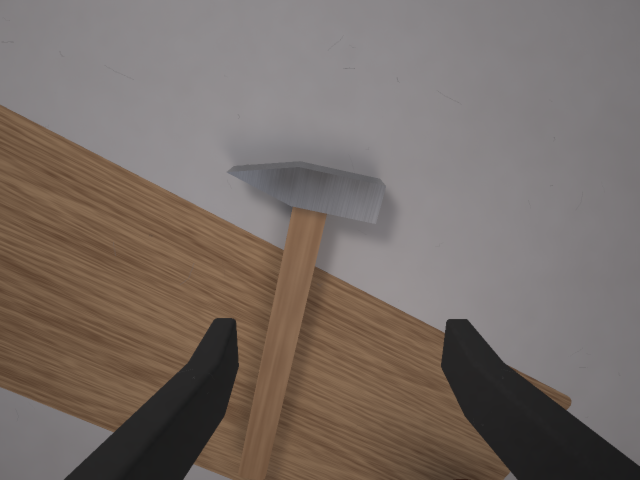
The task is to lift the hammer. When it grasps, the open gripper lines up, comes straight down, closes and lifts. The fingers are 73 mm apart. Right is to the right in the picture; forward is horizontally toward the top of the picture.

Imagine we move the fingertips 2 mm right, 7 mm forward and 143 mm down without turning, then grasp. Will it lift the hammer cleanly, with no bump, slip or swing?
No

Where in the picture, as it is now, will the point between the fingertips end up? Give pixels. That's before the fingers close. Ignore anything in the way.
(331, 217)
